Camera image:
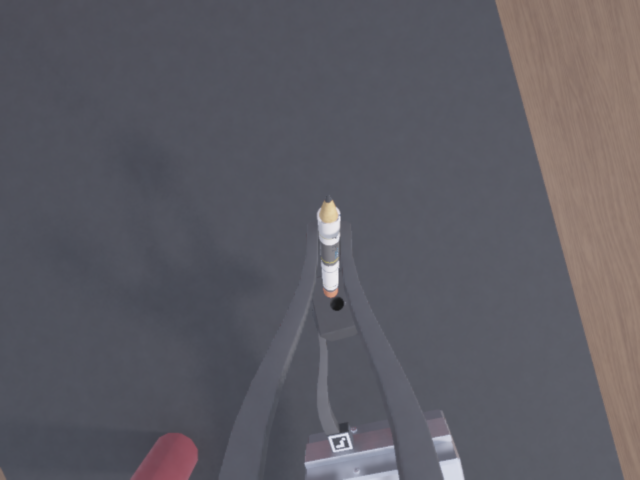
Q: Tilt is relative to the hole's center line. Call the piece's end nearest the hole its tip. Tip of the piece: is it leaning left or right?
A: Left.
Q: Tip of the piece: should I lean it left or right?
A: Right.
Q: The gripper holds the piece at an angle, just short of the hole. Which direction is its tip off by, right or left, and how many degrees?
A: Left, 11 degrees
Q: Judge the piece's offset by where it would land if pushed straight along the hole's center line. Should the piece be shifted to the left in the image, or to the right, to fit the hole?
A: It should be shifted to the left.
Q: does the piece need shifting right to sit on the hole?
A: no
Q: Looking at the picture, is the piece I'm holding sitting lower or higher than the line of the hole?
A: higher
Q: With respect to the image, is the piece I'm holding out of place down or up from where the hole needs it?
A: up
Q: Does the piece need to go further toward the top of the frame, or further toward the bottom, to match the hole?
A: Further toward the bottom
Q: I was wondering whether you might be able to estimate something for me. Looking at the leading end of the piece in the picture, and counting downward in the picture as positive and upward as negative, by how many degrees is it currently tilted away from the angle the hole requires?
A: +4°
